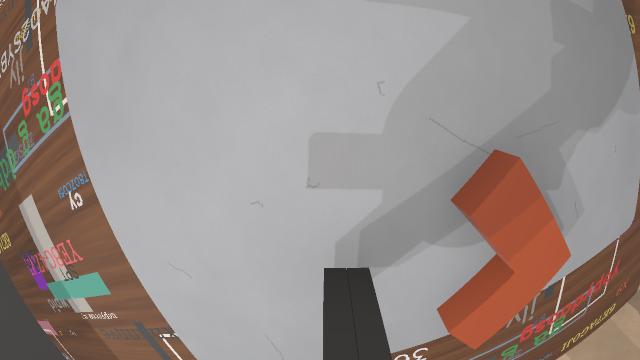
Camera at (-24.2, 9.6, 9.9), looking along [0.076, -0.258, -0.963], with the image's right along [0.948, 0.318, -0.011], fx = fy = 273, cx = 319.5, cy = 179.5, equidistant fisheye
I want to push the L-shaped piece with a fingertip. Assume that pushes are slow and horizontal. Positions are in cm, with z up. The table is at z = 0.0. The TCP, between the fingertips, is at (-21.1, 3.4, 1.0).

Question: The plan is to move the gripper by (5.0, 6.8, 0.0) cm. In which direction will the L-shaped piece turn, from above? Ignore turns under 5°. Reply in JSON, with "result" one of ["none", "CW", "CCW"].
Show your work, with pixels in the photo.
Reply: The push goes from (345, 284) to (516, 169).
In the photo, it goes mostly right.
The center of mass is at (509, 260).
The push's line passes above the center of mass.
Pushing right, above the center of mass, turns it clockwise.
Answer: {"result": "CW"}
